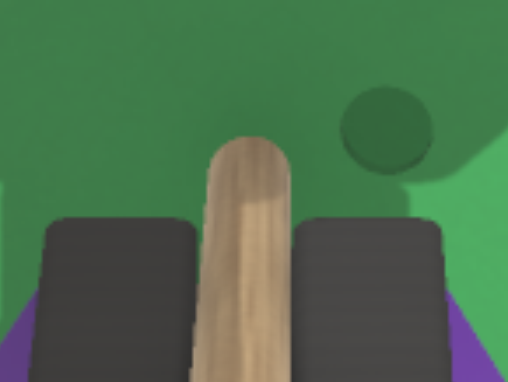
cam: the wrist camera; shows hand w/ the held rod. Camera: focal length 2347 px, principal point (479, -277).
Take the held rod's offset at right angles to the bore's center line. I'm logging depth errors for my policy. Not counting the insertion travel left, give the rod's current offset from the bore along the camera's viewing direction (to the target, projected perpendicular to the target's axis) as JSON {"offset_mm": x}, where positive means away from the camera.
{"offset_mm": 5.4}

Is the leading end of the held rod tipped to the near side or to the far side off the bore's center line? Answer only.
far side

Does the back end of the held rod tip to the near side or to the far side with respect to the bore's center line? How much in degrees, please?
2.5° to the near side

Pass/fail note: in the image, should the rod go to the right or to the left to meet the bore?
To the right

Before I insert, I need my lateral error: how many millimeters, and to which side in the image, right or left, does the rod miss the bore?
7.7 mm, left
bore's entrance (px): (386, 130)
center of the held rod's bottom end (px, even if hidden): (249, 172)
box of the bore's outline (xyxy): [340, 86, 432, 174]
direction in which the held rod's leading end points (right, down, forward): [-0.08, -0.17, 0.98]
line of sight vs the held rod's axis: 20.5°

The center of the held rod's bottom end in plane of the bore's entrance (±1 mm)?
yes
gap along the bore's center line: 0.4 mm
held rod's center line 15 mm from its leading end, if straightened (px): (213, 265)
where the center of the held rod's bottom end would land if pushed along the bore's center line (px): (250, 170)
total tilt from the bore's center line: 7.3°
